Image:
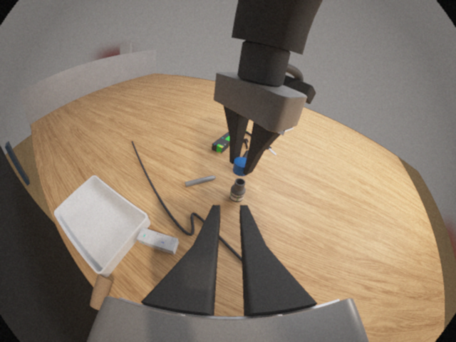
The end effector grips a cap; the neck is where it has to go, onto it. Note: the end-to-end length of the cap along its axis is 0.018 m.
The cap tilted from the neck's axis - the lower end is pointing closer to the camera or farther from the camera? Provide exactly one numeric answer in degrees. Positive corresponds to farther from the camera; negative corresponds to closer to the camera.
0
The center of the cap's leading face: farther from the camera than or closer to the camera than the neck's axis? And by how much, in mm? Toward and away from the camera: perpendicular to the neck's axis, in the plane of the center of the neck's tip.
Unclear from this view: probably between 4.0 mm closer and 6.0 mm farther. A closer look or another angle would help.
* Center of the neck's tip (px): (240, 181)
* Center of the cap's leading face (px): (240, 171)
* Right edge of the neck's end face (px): (245, 182)
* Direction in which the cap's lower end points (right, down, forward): [-0.12, 0.74, 0.66]
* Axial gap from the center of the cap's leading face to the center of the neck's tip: 22.7 mm
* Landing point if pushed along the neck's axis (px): (237, 181)
